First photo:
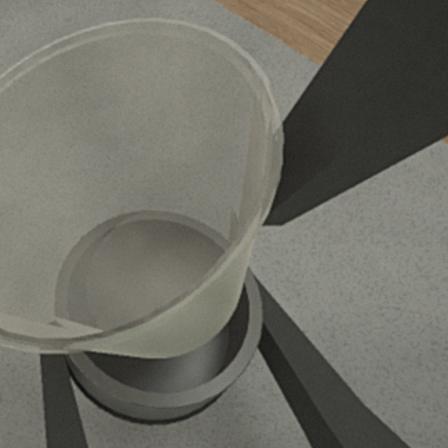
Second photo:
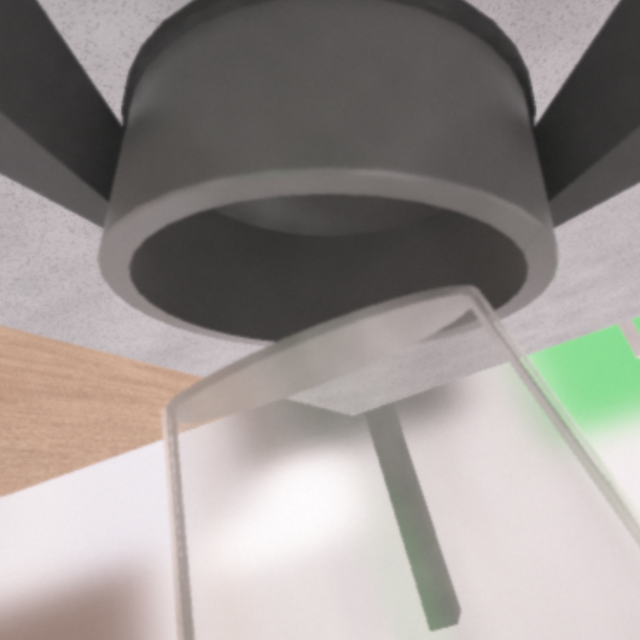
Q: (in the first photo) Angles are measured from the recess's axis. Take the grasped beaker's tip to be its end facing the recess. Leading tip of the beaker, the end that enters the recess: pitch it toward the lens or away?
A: Toward the lens
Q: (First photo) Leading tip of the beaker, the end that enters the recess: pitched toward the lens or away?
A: Away
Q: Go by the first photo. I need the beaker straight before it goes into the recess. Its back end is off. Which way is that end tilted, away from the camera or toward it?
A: Toward the camera.
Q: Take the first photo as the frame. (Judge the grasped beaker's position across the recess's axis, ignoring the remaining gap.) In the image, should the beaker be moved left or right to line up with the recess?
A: Right
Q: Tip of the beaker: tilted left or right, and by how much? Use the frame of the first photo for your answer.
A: Right by 20°
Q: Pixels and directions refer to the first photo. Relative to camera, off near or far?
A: Far
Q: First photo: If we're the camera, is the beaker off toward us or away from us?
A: away from us
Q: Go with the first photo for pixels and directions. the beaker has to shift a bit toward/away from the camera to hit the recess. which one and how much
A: toward, 2.9 mm
